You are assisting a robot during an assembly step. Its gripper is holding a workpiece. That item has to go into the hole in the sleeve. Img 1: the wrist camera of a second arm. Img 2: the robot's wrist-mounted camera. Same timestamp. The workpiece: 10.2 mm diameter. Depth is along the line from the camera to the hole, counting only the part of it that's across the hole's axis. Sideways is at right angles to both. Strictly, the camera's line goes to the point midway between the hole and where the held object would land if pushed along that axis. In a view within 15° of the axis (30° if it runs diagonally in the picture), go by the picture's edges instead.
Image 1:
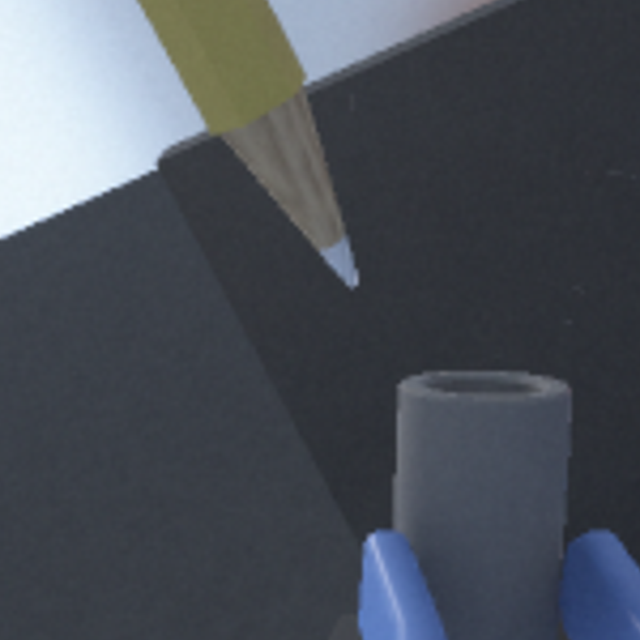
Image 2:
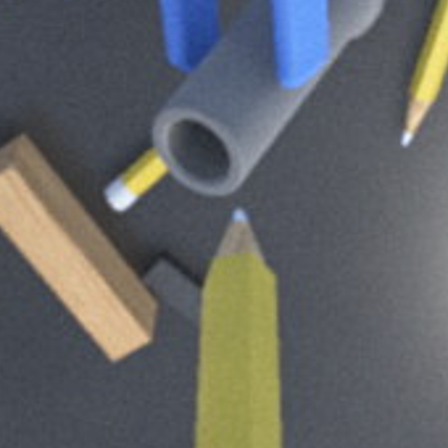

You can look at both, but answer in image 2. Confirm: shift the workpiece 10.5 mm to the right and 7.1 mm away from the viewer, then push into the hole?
Not yet. That move goes the wrong way. Tilt the workpiece's tail end 16 deg to the left and 27 deg away from the viewer, pivoting on its leading end. Shift the workpiece 10.5 mm to the left and 7.1 mm away from the viewer. Then push it straight in.
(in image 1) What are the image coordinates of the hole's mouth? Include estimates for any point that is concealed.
(484, 384)
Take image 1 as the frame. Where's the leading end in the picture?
(354, 284)
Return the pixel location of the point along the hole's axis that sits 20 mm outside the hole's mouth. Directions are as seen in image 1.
(494, 173)
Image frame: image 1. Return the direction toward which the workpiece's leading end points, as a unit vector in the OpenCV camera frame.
[0.51, 0.79, 0.34]
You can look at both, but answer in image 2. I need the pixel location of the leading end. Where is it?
(239, 212)
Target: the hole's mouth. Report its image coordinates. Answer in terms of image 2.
(196, 152)
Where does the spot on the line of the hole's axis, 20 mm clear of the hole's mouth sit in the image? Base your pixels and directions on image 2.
(131, 234)
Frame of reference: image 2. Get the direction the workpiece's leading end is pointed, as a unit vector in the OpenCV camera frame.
[0.01, -0.69, 0.72]
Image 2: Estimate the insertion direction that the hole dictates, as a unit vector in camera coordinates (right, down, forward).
[0.47, -0.75, 0.46]
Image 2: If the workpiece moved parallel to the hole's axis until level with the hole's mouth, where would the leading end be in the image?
(269, 172)
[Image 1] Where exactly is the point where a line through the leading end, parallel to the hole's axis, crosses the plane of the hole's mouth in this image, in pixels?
(351, 383)
